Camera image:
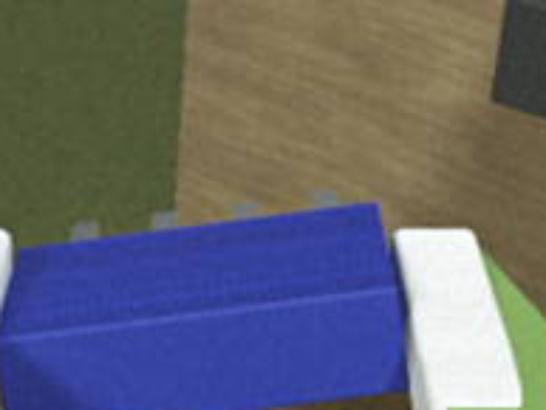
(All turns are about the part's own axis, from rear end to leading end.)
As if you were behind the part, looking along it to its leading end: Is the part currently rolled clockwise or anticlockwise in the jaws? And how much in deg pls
Anticlockwise, 8°
